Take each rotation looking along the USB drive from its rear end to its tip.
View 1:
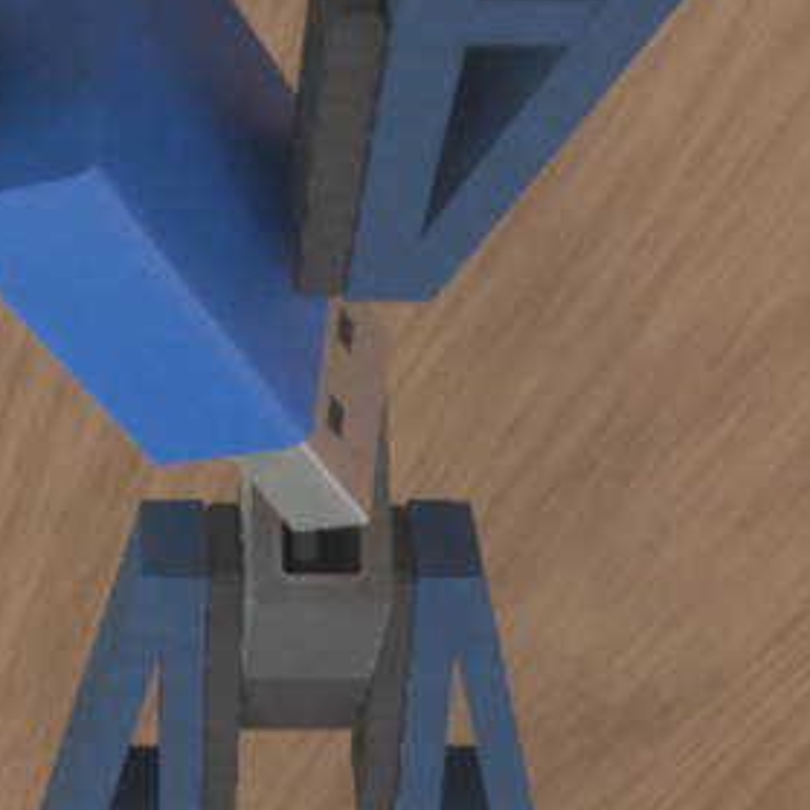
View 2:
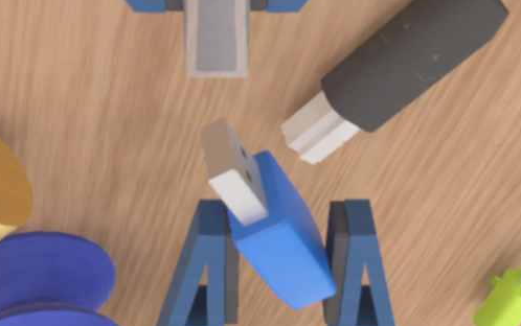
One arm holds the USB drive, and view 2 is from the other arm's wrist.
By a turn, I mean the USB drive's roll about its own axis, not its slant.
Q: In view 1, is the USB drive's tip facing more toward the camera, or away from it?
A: Away
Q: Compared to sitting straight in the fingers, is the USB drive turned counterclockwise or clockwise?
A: Clockwise
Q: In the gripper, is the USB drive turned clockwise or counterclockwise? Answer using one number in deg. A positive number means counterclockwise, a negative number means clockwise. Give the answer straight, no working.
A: -8
